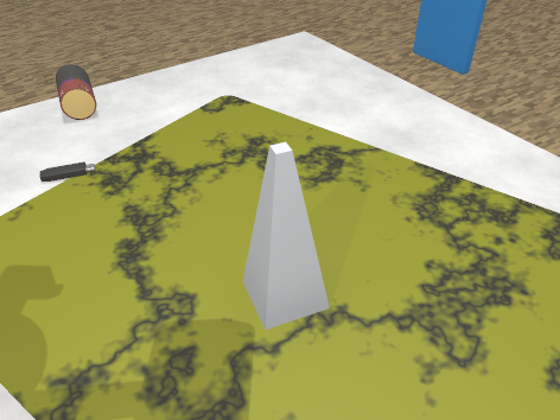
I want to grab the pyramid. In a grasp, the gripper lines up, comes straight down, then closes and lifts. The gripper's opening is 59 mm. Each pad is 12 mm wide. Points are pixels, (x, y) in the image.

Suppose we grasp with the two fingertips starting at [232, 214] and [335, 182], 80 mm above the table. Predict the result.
It's held firmly, and lifts cleanly.
